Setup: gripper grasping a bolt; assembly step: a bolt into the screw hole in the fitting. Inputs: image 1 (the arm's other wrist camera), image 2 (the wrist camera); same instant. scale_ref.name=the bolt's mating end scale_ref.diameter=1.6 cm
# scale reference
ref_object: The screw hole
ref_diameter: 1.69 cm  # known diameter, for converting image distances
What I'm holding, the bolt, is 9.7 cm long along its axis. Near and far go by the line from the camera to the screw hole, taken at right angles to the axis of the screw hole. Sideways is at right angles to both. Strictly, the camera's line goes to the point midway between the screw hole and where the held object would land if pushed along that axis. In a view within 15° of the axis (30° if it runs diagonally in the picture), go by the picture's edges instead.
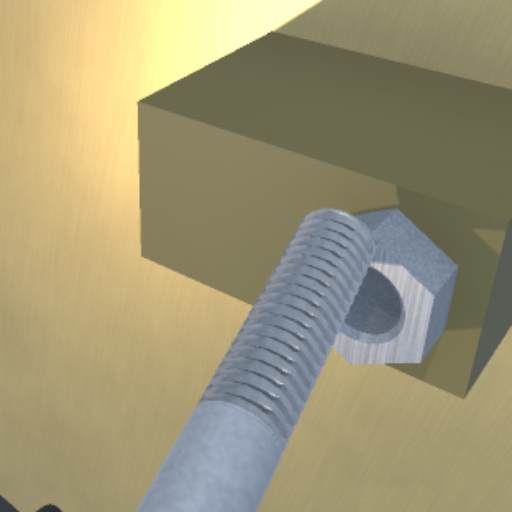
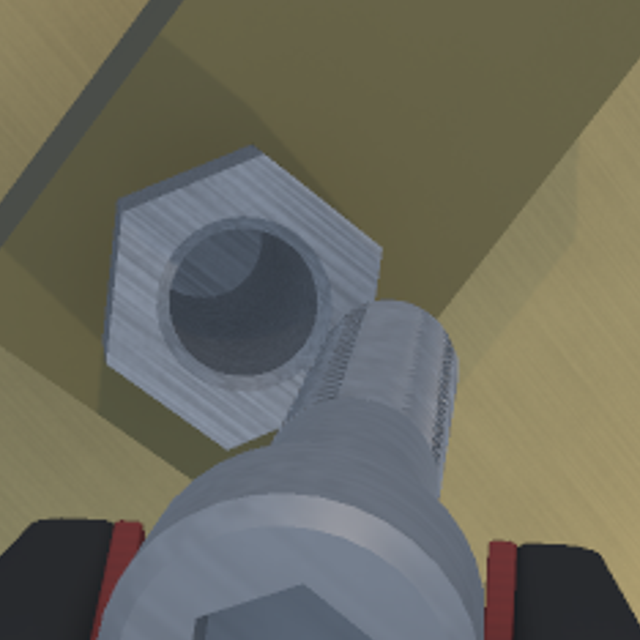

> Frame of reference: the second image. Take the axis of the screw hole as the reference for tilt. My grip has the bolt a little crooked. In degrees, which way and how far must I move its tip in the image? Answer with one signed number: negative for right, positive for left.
14°
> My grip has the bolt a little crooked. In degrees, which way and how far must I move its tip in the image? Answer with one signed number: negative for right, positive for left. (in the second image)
14°
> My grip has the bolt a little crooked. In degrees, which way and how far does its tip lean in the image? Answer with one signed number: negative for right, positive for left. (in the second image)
-14°
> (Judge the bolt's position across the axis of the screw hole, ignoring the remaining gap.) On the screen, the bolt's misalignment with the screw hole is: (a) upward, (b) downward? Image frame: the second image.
(b) downward
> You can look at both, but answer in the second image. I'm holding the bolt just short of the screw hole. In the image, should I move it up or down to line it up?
up
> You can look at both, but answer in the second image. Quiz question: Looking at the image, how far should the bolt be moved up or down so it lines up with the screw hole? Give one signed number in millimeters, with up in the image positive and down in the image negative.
+6.8 mm
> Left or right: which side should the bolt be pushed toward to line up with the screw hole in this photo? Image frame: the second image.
left
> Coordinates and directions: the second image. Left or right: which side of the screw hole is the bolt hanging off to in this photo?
right
